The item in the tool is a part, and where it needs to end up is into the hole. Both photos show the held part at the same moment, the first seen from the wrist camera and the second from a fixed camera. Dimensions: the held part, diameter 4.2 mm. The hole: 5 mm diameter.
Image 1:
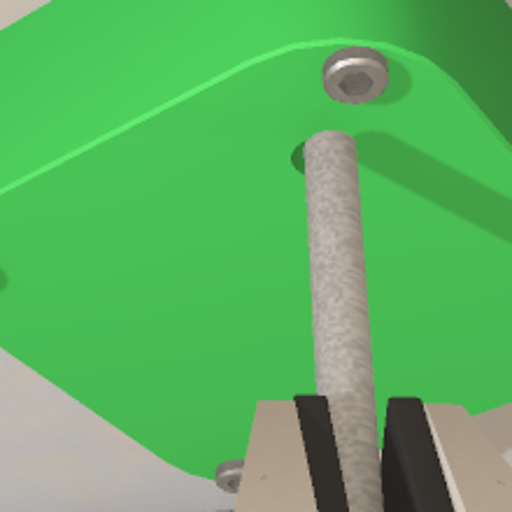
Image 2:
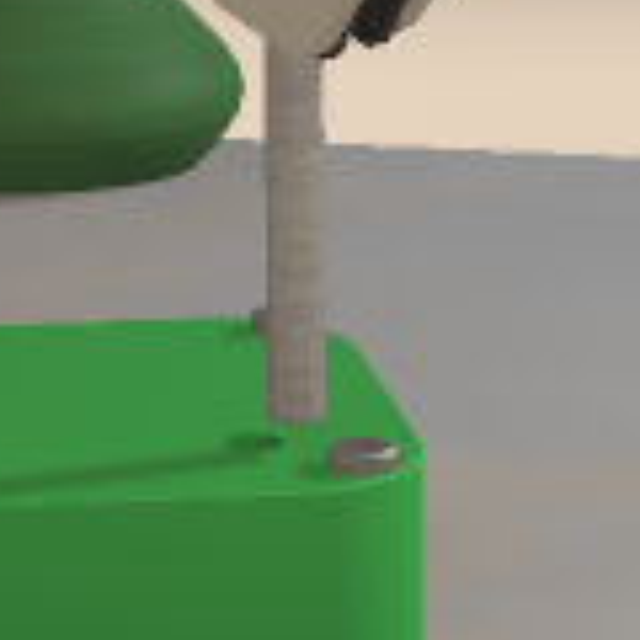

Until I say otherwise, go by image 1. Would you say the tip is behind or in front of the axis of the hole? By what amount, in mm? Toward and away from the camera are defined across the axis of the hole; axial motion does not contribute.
in front, 4 mm

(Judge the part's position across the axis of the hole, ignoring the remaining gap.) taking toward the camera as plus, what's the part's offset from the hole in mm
+4 mm
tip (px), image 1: (329,146)
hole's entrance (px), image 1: (321,157)
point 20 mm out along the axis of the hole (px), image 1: (333,357)
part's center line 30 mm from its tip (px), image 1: (350,469)
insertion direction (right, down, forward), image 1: [0.01, -0.84, 0.54]
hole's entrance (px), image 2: (250,442)
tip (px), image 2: (295,419)
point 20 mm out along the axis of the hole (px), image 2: (248,172)
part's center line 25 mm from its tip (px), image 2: (294,76)
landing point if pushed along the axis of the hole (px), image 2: (295,450)
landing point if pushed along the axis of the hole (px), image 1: (328,124)
